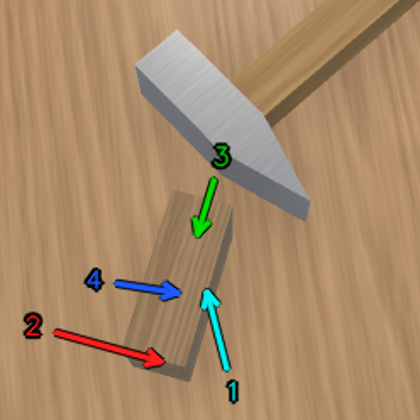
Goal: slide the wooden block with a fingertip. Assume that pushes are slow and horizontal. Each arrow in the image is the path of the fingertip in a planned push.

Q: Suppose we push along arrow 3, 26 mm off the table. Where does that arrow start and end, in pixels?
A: From [214, 179] to [197, 233]

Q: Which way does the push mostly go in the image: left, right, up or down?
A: down

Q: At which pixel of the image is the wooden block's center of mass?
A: [181, 288]

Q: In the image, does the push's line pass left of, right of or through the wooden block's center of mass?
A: Through it

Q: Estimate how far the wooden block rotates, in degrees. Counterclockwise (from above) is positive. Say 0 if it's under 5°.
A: 0
